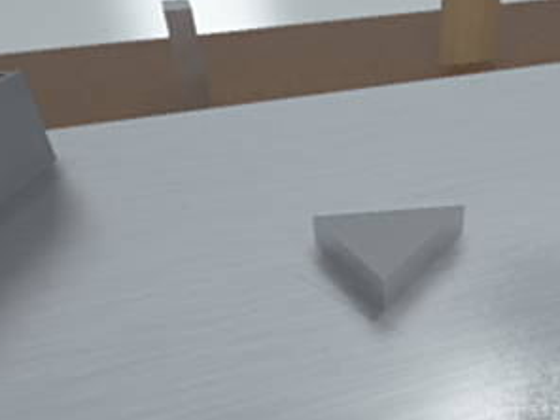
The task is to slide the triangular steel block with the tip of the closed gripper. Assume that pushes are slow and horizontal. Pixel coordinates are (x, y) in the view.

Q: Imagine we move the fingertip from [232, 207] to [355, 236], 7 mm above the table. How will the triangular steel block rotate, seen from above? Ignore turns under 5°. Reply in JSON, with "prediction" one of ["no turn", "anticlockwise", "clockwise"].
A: {"prediction": "no turn"}
